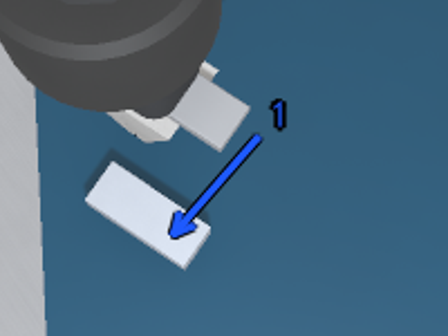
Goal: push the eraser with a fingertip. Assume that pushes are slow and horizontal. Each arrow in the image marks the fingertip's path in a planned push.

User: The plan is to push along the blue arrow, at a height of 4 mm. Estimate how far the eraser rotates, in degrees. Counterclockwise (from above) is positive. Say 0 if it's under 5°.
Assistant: -28
